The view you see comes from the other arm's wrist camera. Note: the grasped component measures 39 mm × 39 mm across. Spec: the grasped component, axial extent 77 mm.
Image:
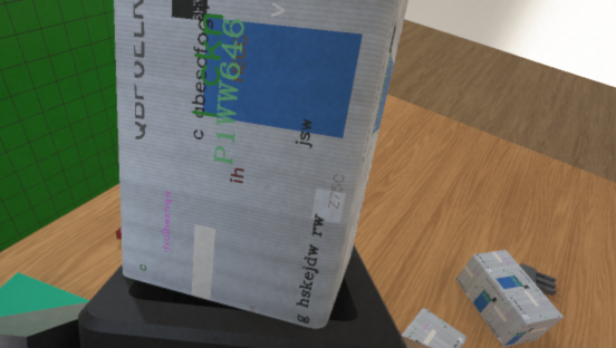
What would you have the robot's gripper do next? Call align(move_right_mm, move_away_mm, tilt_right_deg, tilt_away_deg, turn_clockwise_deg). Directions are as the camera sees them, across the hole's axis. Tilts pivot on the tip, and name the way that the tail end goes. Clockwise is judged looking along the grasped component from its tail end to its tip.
align(-0.4, 0.0, 0, 0, -17)

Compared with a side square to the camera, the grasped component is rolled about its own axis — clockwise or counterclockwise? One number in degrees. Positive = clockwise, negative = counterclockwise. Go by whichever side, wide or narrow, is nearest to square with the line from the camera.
17
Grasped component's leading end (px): (252, 261)
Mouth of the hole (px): (250, 262)
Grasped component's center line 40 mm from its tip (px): (276, 55)
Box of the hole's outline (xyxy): [122, 222, 361, 323]
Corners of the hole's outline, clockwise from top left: (177, 222), (330, 240), (361, 323), (122, 297)
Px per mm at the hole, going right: 4.6

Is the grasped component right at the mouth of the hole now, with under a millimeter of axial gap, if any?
Yes
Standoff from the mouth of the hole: 0.3 mm
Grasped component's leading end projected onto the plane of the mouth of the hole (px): (252, 262)
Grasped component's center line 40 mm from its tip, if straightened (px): (275, 55)
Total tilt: 0 deg
